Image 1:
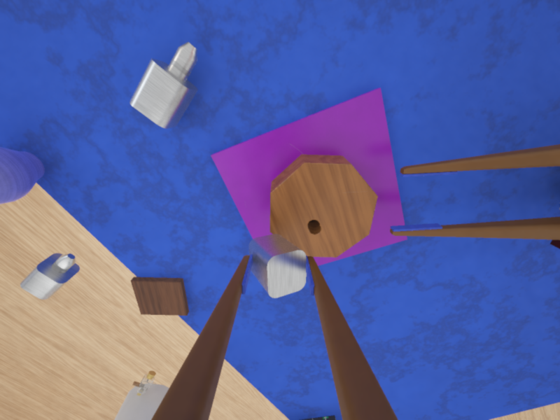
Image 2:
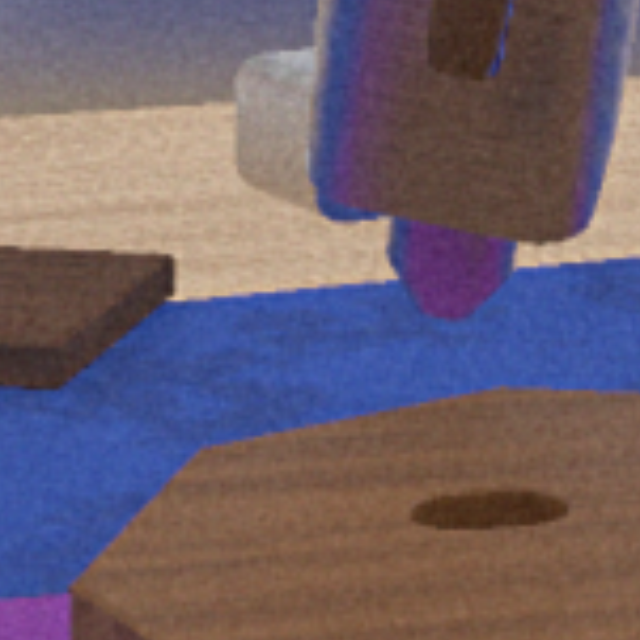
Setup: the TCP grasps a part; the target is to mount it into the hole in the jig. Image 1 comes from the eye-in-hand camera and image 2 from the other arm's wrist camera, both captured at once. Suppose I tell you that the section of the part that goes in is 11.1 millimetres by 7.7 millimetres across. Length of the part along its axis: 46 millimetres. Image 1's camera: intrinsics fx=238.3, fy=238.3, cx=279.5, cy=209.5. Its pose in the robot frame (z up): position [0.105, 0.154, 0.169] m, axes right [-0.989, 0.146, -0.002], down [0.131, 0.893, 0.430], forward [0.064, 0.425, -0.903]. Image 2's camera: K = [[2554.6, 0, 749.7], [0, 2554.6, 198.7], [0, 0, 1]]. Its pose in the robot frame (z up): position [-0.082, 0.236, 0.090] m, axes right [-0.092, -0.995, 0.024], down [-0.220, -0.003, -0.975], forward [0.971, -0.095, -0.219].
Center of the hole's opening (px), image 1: (314, 227)
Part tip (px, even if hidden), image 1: (256, 243)
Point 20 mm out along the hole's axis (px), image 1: (318, 243)
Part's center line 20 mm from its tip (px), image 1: (267, 254)
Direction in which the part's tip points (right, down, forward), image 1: [-0.44, -0.22, 0.87]
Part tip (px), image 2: (443, 302)
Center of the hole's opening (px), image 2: (488, 507)
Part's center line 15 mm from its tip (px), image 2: (461, 171)
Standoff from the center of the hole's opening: 4 mm
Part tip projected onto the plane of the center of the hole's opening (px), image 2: (444, 351)
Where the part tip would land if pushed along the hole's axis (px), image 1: (256, 240)

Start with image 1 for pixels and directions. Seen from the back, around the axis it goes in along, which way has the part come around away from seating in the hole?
Clockwise

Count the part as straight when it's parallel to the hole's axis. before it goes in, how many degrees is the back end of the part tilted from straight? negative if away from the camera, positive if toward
+10°

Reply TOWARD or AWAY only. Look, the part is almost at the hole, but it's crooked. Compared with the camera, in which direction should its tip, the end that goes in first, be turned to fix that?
TOWARD

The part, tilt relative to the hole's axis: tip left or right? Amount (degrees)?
27° left

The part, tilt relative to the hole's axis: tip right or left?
Left

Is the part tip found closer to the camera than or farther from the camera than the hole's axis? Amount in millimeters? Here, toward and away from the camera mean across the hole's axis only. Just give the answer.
9 mm farther

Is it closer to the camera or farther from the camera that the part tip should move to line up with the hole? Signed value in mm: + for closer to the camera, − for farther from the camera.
9

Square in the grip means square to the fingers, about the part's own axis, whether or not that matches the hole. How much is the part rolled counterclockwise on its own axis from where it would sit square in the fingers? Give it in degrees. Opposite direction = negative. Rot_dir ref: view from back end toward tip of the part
3

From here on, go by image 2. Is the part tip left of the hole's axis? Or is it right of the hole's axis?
Left
